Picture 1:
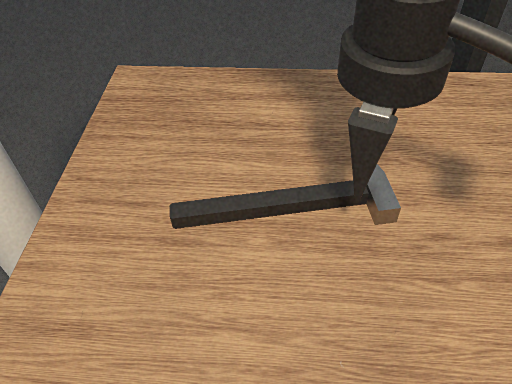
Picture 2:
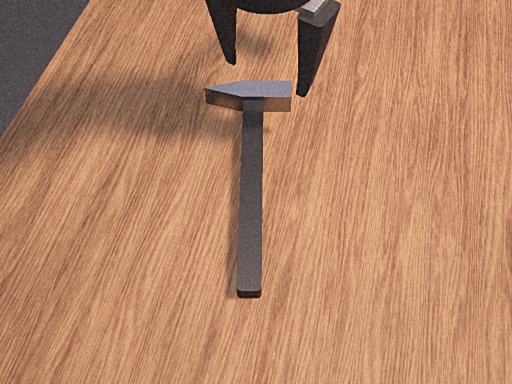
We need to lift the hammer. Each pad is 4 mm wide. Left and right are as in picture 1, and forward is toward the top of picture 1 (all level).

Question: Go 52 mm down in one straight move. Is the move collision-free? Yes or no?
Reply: No
